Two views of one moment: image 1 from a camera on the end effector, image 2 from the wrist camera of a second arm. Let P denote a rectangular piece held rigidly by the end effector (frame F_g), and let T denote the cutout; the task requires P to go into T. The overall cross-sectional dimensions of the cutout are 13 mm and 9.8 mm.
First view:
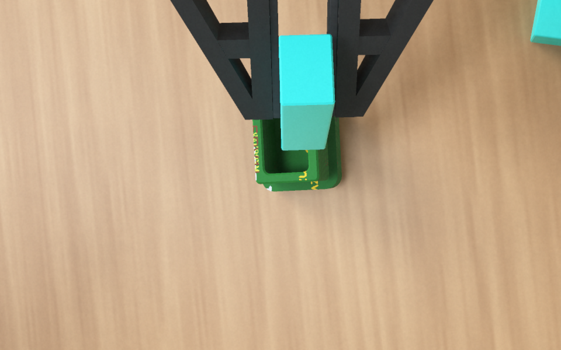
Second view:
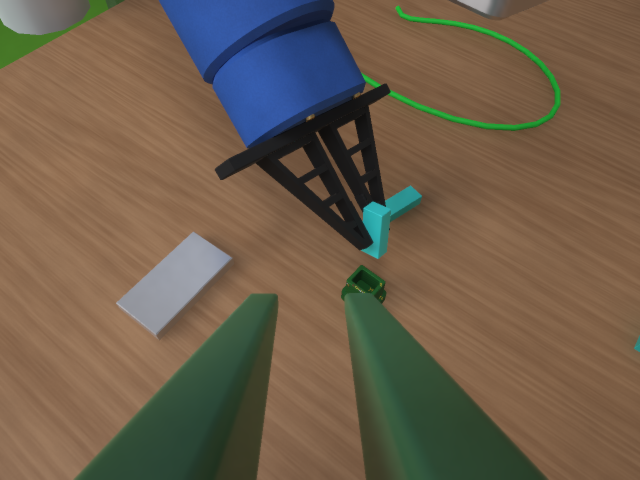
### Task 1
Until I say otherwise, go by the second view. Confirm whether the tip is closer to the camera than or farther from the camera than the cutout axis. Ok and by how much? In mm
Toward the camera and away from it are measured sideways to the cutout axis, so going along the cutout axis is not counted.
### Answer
farther, 8 mm
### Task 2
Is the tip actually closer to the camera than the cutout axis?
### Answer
no
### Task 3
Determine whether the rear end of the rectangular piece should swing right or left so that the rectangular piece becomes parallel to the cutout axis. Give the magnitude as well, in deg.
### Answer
right, 4.6 deg
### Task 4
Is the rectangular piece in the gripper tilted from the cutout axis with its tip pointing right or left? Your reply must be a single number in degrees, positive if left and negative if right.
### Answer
-4.6
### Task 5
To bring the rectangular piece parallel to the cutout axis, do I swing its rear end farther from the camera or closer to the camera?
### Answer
closer
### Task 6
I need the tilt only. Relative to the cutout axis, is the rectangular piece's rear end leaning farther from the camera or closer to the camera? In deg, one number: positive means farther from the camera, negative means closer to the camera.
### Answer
17.9
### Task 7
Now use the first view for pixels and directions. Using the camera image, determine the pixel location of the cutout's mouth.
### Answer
[284, 142]
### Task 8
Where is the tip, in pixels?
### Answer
[302, 121]
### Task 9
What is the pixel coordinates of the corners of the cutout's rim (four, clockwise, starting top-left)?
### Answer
[261, 114], [305, 111], [308, 171], [264, 174]
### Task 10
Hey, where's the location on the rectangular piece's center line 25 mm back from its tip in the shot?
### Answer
[306, 73]
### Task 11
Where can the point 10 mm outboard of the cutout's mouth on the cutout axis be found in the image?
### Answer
[273, 141]
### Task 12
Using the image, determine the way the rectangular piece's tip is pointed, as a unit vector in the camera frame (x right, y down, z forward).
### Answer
[0.01, 0.22, 0.98]
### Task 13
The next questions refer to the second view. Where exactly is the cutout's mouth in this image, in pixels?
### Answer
[366, 281]
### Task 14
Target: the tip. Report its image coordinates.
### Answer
[373, 251]
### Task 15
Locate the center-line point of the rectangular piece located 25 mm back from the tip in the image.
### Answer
[377, 212]
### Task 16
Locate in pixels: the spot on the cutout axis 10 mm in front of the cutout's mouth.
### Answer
[367, 271]
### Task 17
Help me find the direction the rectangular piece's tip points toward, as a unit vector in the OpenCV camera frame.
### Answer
[0.00, 0.79, 0.61]
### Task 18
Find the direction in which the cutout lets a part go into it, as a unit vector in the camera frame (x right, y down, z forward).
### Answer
[-0.01, 0.56, 0.83]
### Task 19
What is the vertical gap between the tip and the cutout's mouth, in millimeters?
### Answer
18 mm
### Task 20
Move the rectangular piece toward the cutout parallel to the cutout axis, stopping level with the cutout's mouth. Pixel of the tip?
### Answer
[370, 268]
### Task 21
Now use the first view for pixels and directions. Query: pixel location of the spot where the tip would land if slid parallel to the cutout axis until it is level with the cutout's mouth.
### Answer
[319, 126]
